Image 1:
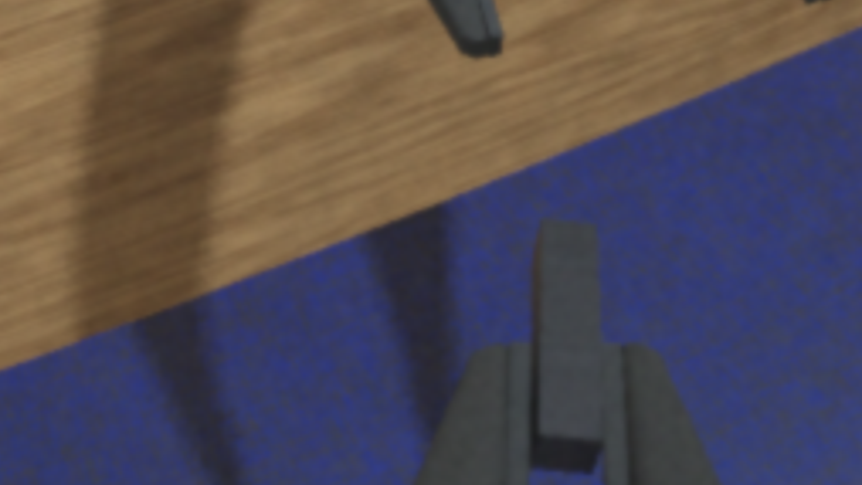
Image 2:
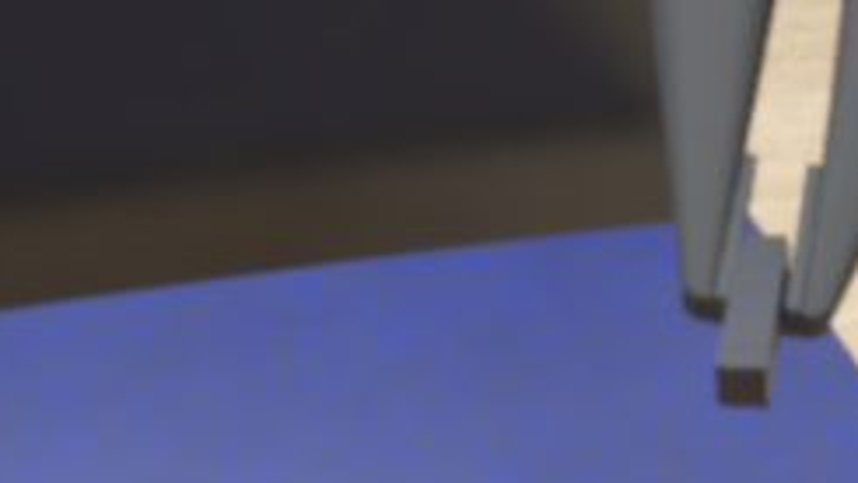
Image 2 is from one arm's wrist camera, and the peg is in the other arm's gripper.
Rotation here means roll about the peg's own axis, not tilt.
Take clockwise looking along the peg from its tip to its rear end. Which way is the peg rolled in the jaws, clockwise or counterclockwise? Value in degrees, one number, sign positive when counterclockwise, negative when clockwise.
+10
